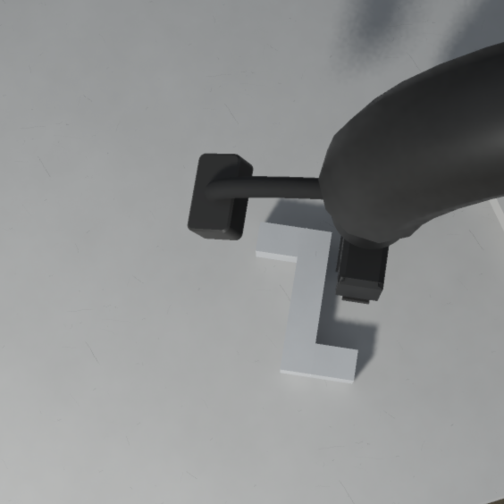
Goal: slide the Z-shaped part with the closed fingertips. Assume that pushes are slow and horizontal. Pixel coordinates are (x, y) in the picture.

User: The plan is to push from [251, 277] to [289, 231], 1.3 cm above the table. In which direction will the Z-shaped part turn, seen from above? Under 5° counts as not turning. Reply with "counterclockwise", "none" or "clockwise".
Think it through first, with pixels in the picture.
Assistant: In the picture, it goes mostly up.
The center of mass is at [306, 302].
The push's line passes left of the center of mass.
Pushing up, left of the center of mass, turns it clockwise.
Answer: clockwise
